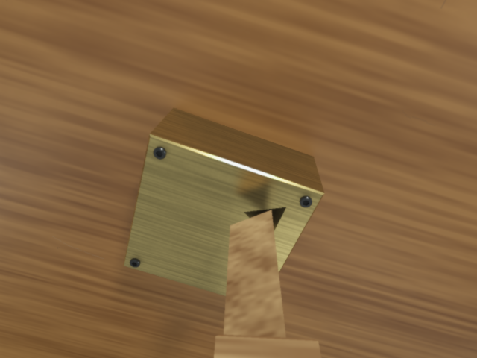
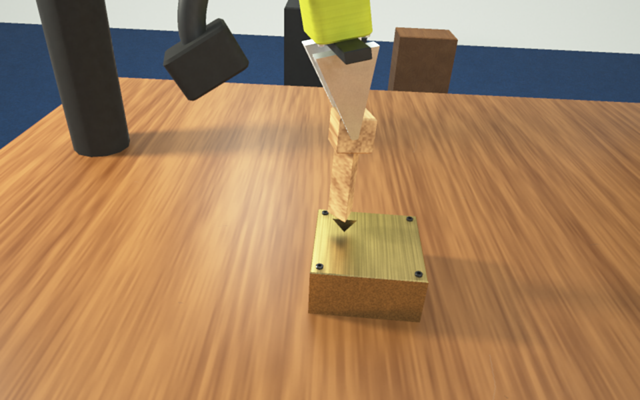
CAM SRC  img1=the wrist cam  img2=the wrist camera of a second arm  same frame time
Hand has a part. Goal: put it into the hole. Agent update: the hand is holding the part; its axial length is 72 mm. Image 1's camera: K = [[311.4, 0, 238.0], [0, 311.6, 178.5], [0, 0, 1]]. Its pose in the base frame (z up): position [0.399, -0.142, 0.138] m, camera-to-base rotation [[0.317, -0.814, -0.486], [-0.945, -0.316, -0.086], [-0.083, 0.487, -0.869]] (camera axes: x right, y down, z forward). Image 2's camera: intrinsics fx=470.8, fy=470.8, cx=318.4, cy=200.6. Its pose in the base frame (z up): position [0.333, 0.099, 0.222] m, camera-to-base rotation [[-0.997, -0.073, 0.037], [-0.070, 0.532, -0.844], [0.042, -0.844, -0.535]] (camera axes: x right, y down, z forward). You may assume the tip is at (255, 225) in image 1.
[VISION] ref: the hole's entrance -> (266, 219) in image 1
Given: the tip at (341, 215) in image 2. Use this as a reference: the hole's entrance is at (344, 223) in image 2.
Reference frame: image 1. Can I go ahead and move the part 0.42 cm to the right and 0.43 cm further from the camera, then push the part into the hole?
Not yet. Tilt the part's rear end 4° to the left and 3° nearer to the camera, pivoting on its tip. Roll it 15° clockwise, as seen from its rear end. Then make that move, and slide it straight in.
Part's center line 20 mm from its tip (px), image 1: (257, 266)
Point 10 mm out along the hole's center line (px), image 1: (266, 235)
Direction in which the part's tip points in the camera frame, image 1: [0.02, -0.54, 0.84]
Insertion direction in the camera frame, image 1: [0.08, -0.49, 0.87]
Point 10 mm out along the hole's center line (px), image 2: (345, 211)
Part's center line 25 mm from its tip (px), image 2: (345, 182)
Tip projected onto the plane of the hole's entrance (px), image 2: (340, 227)
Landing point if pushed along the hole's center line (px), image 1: (256, 210)
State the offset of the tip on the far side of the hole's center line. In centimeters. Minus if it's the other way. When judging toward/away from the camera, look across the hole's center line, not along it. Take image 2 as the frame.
-0.55
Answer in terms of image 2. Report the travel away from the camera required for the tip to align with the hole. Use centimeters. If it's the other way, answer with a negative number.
0.55
